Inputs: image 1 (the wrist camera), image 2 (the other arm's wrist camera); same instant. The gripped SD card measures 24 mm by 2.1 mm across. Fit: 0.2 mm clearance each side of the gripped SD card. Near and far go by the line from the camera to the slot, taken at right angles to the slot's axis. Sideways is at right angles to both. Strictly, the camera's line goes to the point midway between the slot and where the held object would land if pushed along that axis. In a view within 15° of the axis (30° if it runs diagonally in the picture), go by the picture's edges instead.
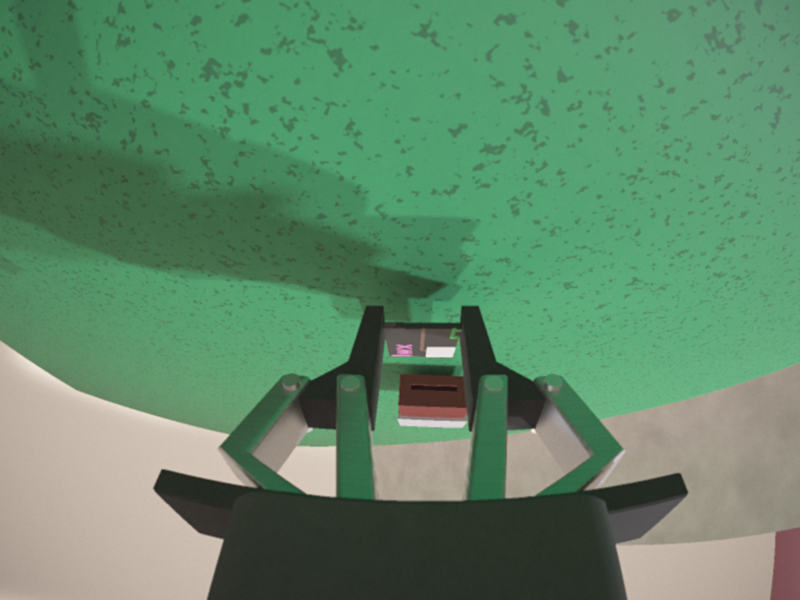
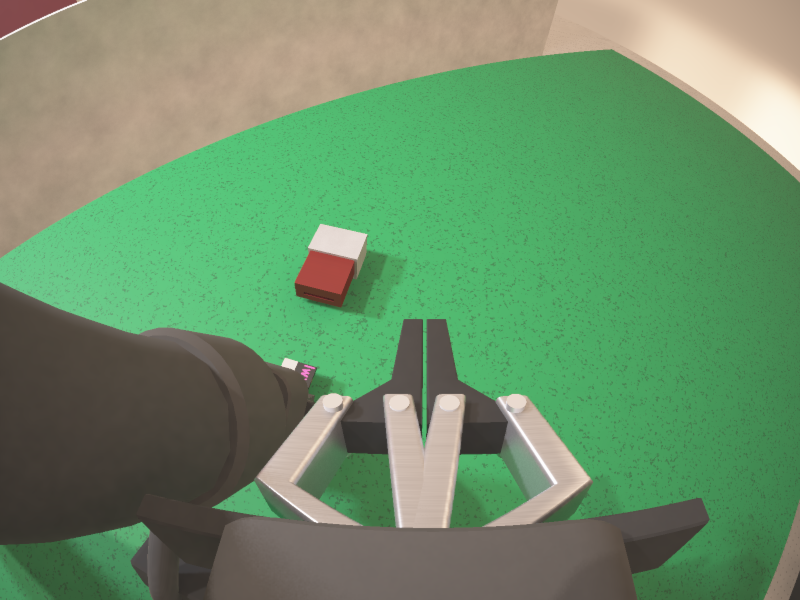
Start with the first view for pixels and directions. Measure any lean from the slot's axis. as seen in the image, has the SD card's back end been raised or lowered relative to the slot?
it's been lowered.
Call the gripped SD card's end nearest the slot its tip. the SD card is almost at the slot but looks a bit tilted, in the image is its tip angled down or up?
its tip is angled up.
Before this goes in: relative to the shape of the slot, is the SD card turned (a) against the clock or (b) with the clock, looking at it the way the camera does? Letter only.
a
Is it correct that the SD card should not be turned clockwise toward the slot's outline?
No
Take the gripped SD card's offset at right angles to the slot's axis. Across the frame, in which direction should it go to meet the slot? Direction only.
right
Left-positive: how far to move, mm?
-7.0 mm
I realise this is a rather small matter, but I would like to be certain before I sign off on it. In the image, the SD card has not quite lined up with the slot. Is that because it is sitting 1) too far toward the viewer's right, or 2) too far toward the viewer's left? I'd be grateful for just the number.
2
